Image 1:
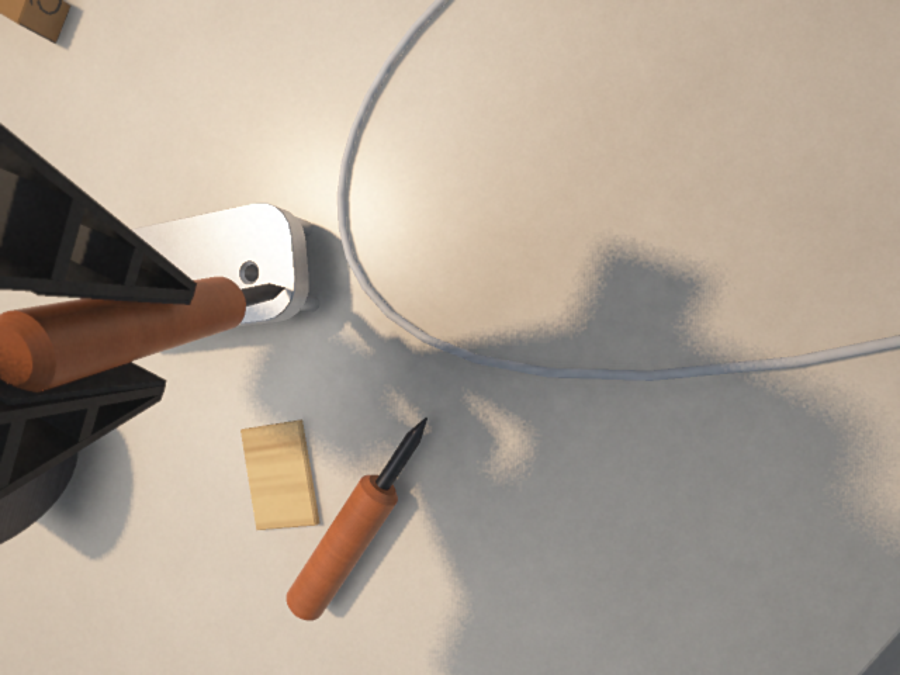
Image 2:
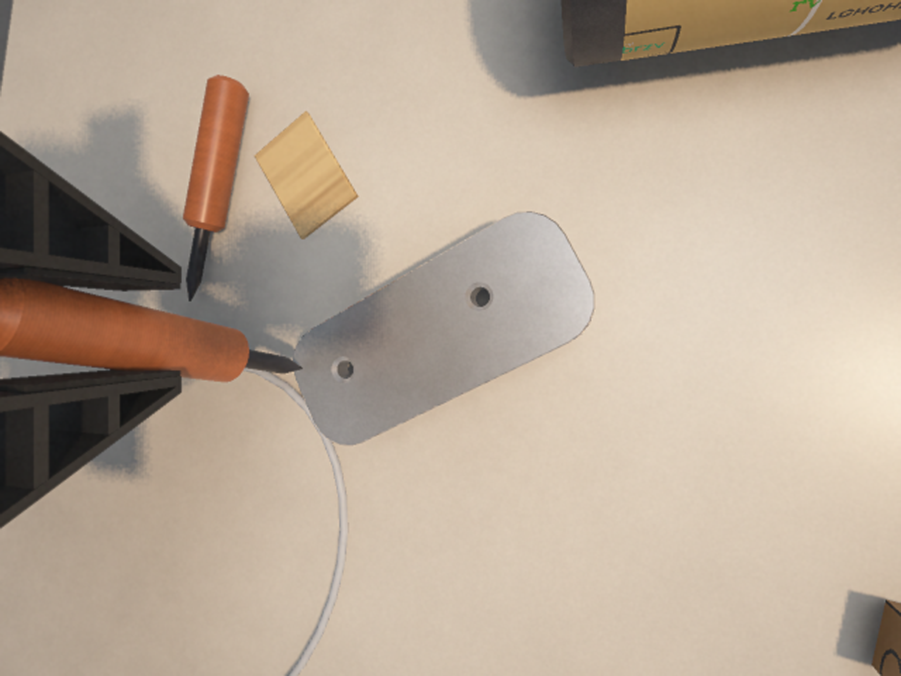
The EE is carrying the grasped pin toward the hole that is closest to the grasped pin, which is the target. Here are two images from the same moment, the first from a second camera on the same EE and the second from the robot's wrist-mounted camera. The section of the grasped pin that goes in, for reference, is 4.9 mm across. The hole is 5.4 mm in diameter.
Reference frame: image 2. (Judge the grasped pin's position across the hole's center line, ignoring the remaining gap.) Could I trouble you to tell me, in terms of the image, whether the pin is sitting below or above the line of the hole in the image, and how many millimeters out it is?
Above, 2.2 mm

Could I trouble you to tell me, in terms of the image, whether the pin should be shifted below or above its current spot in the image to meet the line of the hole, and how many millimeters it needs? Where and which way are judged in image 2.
Below, 2.2 mm

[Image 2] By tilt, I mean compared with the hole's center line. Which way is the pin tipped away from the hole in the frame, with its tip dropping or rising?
dropping

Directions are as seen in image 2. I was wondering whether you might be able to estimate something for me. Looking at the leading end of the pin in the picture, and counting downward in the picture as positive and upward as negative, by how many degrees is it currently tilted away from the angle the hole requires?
+12°

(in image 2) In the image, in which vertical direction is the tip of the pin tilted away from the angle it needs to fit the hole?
Down

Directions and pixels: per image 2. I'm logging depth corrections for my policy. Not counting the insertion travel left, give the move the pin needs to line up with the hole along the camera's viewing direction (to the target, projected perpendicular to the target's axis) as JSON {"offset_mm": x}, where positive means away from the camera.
{"offset_mm": -13.5}

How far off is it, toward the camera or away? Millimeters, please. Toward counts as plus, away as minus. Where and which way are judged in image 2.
-13.5 mm

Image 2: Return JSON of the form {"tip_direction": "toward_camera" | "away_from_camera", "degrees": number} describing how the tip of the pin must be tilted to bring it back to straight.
{"tip_direction": "away_from_camera", "degrees": 5}
